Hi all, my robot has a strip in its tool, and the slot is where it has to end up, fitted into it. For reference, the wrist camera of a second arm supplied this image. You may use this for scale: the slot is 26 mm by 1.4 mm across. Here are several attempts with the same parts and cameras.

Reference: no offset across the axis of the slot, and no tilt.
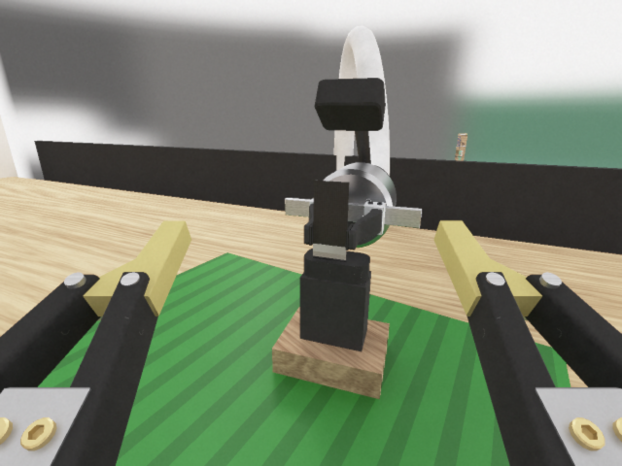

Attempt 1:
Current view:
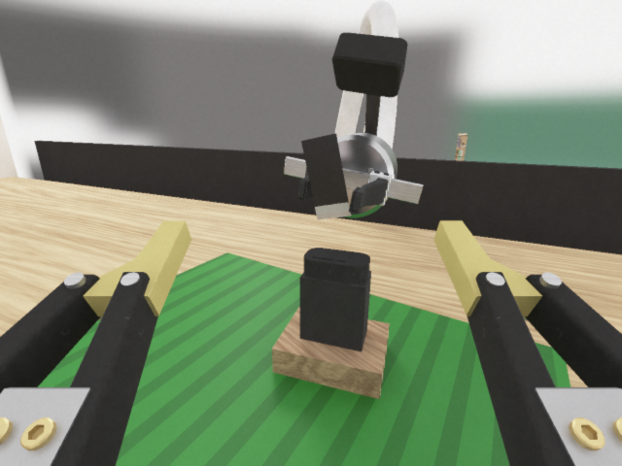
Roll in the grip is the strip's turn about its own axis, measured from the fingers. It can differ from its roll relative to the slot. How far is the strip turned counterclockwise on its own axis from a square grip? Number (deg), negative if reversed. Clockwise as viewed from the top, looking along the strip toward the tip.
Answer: 0
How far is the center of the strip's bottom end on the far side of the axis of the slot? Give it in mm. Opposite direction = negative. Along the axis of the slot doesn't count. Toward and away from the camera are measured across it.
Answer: +3
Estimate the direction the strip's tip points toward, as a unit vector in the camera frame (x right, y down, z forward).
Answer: [0.20, 0.95, 0.24]
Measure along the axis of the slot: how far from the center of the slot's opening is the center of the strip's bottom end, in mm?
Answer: 32 mm

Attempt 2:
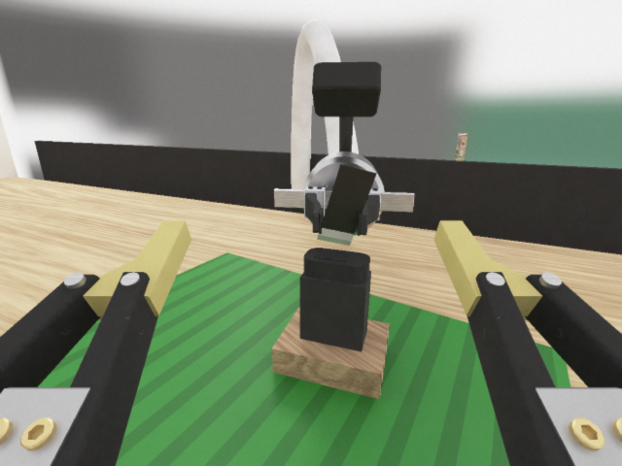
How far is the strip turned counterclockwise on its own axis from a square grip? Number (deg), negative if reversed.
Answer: +11
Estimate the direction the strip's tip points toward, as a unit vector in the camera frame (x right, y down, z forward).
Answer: [-0.26, 0.86, 0.44]
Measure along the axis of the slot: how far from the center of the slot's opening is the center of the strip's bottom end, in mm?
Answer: 14 mm

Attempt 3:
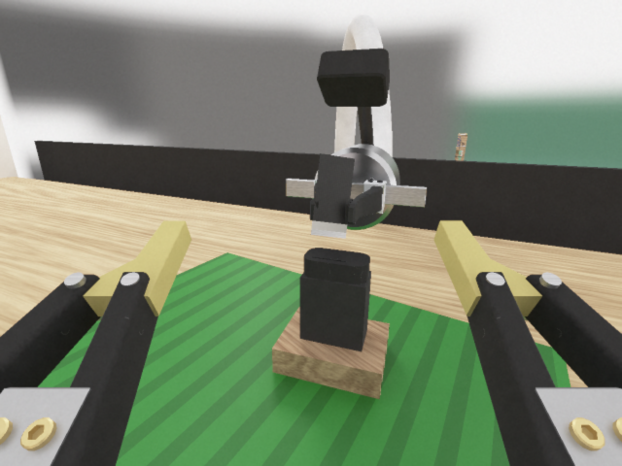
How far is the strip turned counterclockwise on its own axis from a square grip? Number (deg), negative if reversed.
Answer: +26
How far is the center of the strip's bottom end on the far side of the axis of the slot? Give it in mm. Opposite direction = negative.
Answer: -6
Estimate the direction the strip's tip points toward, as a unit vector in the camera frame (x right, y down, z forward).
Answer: [-0.11, 0.99, 0.02]
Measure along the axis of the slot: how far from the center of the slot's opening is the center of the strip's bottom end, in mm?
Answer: 20 mm

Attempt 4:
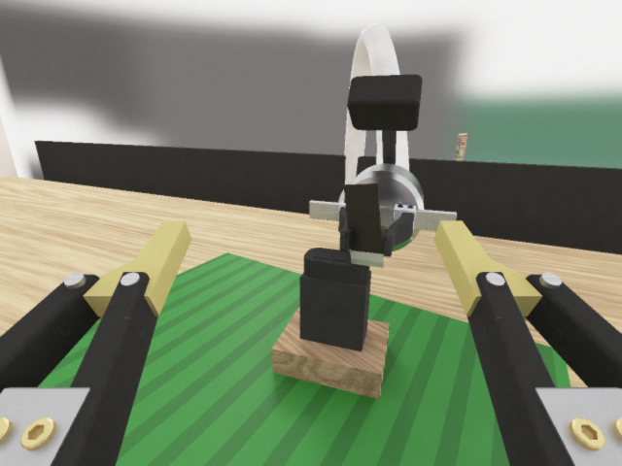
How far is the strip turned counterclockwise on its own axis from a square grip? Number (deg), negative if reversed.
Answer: -20
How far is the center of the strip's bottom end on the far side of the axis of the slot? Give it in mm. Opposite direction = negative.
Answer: -12
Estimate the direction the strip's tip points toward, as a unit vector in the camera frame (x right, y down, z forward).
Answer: [0.13, 0.96, 0.24]
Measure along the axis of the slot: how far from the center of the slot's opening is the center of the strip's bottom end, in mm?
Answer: 2 mm
